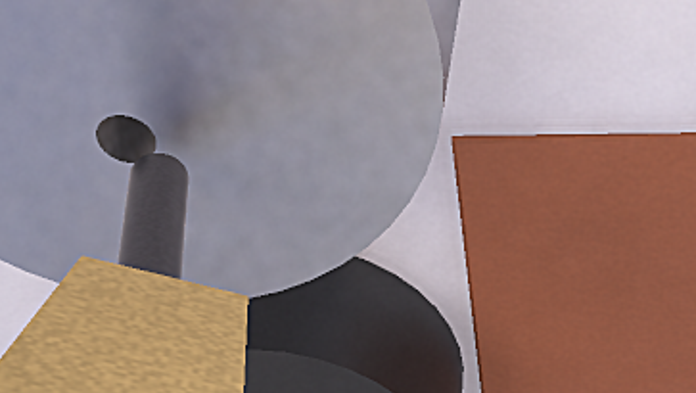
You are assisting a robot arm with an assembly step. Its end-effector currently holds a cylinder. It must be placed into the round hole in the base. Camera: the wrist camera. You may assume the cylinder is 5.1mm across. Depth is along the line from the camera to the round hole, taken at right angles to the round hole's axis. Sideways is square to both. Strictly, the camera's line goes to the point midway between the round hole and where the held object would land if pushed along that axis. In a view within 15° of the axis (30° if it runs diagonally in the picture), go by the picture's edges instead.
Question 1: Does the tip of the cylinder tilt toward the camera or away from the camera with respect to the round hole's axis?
Away

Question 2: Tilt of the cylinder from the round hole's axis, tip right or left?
Left

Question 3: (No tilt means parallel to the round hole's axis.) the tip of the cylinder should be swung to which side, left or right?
right

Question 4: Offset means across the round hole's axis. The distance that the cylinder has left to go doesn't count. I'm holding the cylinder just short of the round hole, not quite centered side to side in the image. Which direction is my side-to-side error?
Rightward.

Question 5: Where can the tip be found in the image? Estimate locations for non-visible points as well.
x=159, y=175

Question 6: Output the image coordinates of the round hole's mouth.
x=126, y=139

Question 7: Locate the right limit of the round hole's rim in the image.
x=155, y=150

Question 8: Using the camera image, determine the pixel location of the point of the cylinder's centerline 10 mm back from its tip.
x=153, y=234

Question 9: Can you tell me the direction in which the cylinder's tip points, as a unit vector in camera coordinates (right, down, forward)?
[-0.17, -0.55, 0.82]

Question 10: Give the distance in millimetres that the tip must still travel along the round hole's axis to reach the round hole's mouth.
3.2 mm

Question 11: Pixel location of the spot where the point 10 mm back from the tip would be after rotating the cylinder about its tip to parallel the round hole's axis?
x=131, y=249

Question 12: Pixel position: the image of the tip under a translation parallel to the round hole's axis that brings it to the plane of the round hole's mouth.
x=167, y=153
